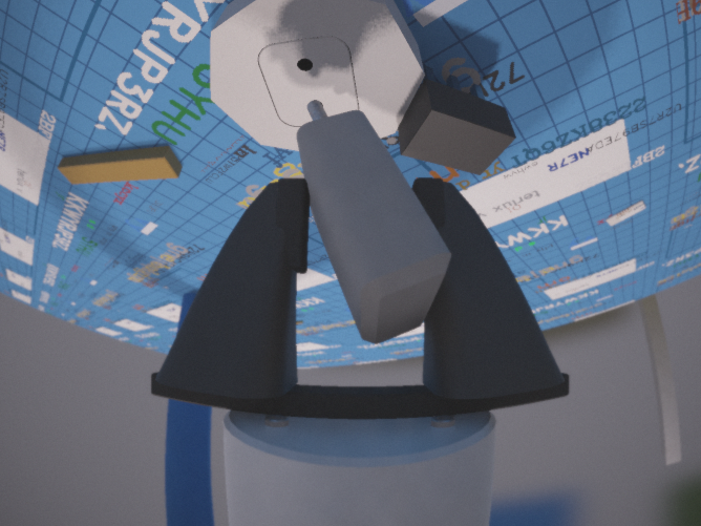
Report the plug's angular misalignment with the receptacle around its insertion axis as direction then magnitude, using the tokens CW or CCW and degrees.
CW 6.3
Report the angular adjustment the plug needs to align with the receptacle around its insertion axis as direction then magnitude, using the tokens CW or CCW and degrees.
CCW 6.3
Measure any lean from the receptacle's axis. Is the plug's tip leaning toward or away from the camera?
It's leaning away from the camera.
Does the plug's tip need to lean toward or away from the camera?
It needs to lean toward the camera.
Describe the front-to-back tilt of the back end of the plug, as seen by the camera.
Leaning toward the camera
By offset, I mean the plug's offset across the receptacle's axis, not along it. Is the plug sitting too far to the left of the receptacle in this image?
No
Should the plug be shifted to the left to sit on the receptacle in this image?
Yes
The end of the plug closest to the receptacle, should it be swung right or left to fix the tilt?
It should be swung right.
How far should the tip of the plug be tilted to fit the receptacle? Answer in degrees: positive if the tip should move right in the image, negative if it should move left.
+20.3°
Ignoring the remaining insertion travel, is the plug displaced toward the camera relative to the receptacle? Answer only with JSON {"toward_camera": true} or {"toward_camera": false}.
{"toward_camera": true}
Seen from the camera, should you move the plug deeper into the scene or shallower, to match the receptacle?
Deeper
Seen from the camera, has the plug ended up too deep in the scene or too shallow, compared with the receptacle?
Too shallow
